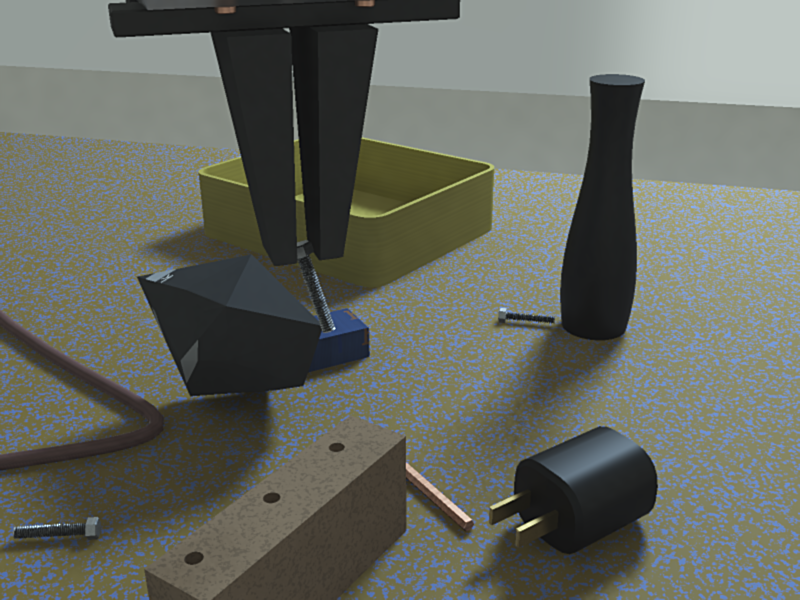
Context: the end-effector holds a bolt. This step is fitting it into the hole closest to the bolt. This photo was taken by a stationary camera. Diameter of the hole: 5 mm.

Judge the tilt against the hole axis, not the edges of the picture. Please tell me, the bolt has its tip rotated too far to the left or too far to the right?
Too far to the right.

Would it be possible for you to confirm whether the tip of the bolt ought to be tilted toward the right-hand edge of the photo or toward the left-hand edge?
It ought to be tilted toward the left-hand edge.

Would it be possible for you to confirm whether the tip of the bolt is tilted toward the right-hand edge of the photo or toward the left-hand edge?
It is tilted toward the right-hand edge.

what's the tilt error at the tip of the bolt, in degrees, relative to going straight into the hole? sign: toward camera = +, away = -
+9.9°

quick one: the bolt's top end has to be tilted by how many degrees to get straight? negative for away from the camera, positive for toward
+9.9°

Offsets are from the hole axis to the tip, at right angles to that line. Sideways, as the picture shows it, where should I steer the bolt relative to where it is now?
Further right
